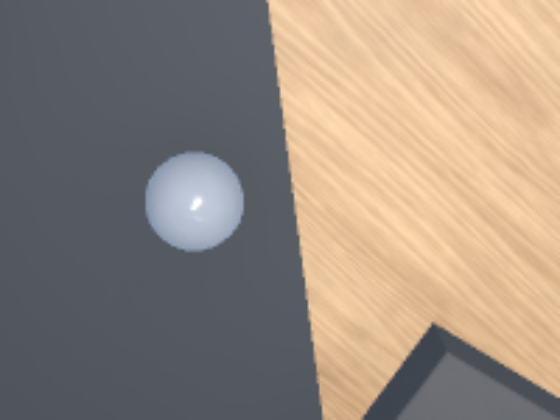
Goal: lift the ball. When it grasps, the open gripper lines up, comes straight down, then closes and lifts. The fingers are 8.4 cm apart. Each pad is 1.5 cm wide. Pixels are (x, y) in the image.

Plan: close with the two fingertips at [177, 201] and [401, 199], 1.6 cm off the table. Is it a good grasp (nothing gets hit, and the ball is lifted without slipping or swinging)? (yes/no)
no
